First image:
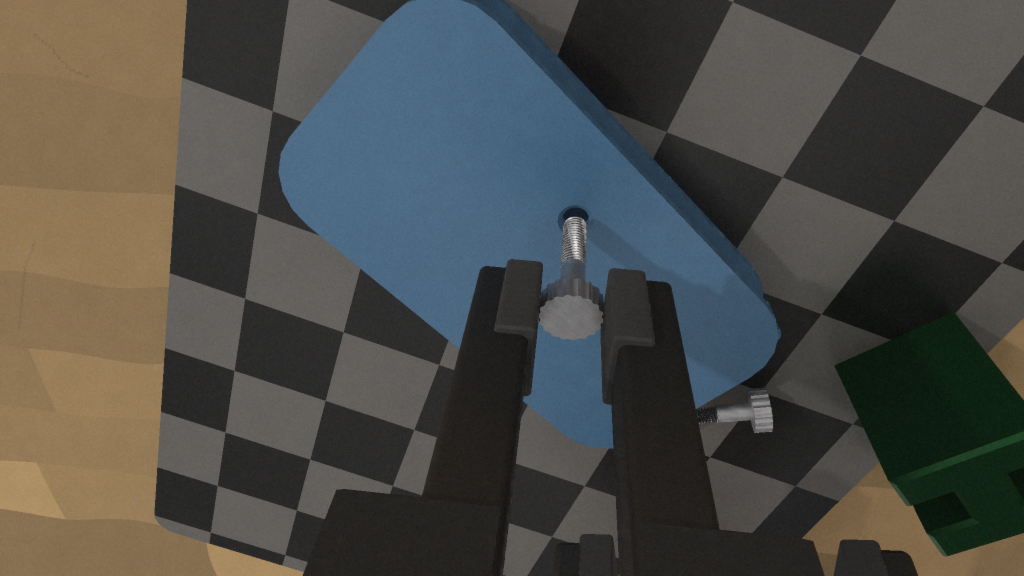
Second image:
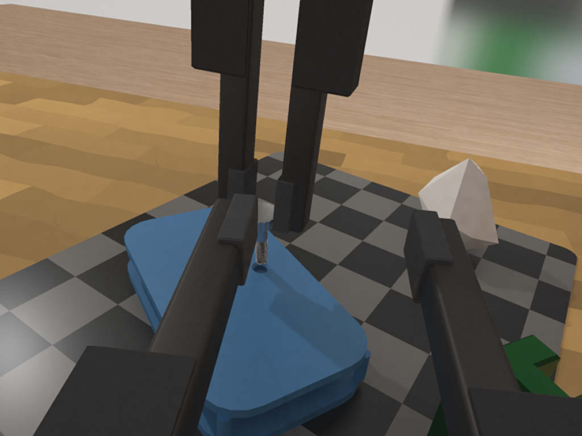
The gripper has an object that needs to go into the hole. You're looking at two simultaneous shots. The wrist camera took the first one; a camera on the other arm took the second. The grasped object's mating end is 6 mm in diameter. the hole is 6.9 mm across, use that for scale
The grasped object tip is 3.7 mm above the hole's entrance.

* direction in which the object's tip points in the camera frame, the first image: [0.10, -0.70, 0.71]
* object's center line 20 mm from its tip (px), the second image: [261, 231]
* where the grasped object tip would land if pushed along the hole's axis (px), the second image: [261, 266]
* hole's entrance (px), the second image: [260, 267]
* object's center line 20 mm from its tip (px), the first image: [572, 279]
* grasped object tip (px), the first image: [575, 225]
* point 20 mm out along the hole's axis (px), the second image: [263, 234]
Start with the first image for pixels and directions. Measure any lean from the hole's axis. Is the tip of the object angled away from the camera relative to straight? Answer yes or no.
no
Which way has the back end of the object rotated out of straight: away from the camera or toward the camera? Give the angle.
Away from the camera, 12°
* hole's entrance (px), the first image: [575, 221]
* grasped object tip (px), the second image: [261, 260]
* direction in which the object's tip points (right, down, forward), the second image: [-0.04, 0.75, 0.66]
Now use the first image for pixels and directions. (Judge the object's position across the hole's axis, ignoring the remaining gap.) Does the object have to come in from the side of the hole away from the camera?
No
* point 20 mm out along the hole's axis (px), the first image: [573, 260]
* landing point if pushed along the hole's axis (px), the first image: [575, 218]
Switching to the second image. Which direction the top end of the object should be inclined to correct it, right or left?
It should be inclined to the right.
